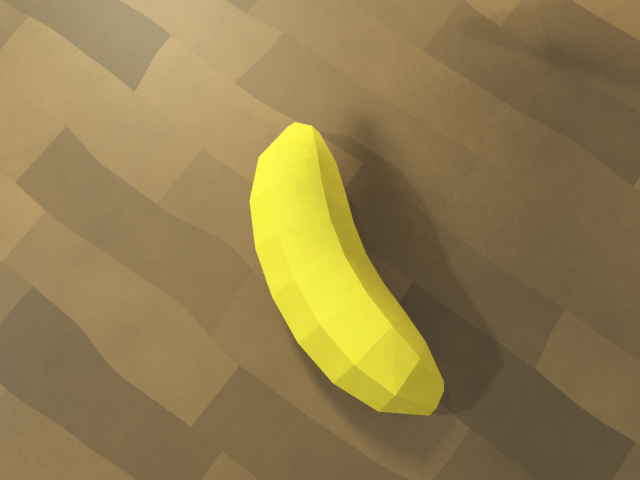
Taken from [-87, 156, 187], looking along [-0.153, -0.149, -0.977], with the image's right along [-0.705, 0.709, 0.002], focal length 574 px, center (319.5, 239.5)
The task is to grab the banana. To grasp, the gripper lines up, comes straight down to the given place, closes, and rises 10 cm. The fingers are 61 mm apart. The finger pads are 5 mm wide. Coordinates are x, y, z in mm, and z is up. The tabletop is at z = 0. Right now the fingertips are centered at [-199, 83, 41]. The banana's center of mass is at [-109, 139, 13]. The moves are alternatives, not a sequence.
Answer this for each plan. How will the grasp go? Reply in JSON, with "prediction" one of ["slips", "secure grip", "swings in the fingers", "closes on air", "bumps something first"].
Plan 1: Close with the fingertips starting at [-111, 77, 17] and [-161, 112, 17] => {"prediction": "closes on air"}
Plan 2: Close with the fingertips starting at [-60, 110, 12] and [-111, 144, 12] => {"prediction": "bumps something first"}
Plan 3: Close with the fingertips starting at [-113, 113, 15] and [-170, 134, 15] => {"prediction": "bumps something first"}
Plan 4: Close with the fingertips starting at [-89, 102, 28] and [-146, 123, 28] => {"prediction": "closes on air"}
